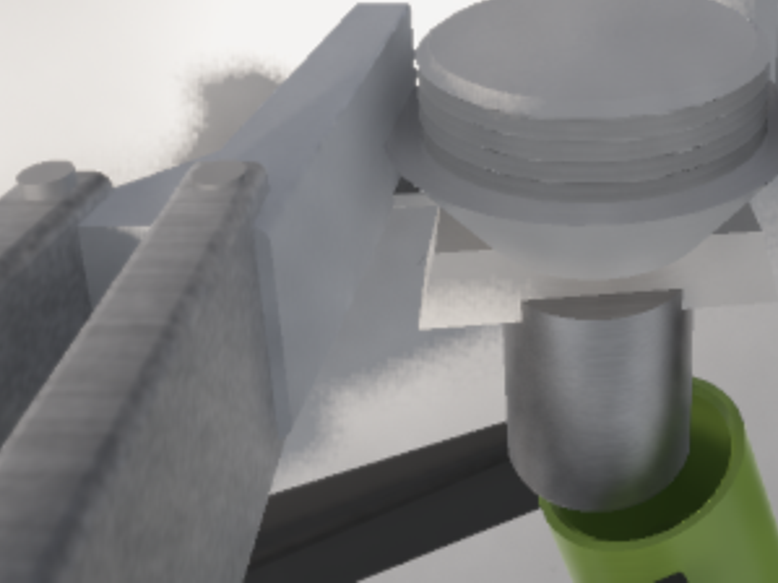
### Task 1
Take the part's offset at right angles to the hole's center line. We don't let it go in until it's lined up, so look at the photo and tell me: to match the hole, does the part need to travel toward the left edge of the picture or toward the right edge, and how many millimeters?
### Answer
Toward the right edge, 5 mm
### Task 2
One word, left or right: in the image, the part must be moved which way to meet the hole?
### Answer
right
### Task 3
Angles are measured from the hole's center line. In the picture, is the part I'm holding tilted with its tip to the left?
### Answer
Yes
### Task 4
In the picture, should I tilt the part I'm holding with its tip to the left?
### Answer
No
